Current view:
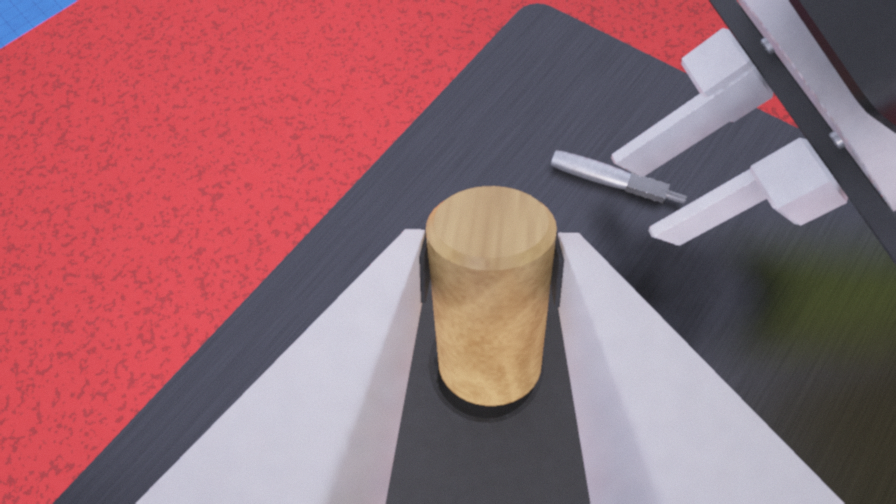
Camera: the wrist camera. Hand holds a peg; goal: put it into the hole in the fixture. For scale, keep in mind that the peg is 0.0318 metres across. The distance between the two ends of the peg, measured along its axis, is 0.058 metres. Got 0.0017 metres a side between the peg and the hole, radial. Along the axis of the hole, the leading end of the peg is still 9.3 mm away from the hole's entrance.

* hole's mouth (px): [485, 363]
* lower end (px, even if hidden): [489, 364]
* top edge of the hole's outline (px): [484, 312]
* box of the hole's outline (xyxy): [433, 312, 538, 417]
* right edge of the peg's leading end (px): [533, 364]
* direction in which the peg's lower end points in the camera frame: [0.05, 0.74, 0.67]
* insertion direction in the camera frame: [0.06, 0.39, 0.92]
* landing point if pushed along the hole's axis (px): [489, 370]
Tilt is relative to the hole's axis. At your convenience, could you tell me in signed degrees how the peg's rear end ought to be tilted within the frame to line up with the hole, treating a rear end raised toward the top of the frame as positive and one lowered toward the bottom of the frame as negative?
-24.6°
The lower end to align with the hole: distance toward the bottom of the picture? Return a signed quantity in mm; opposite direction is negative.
-2.5
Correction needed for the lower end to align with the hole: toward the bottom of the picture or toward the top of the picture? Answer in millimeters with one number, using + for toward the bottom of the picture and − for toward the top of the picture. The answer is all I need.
-2.5
